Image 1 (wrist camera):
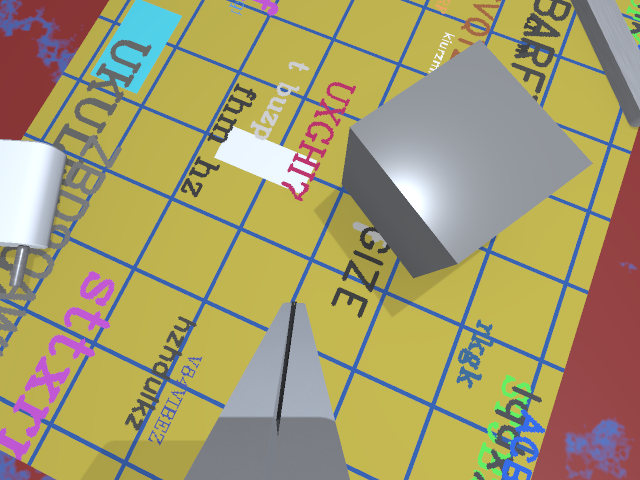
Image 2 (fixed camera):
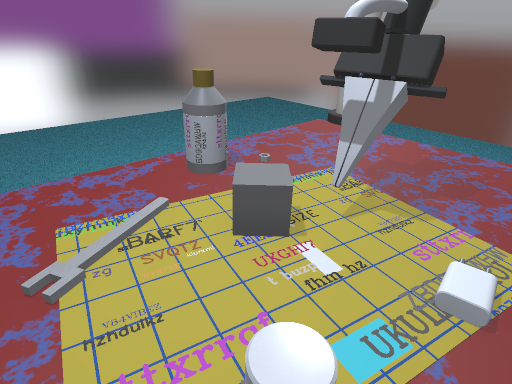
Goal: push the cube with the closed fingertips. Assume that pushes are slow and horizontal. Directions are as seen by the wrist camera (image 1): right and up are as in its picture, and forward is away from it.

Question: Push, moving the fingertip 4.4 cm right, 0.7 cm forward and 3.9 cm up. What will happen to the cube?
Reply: It slides along with almost no turn.

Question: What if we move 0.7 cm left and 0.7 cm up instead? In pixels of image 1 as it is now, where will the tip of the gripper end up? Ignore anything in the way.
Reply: (274, 289)

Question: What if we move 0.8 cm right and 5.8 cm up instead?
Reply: (316, 140)
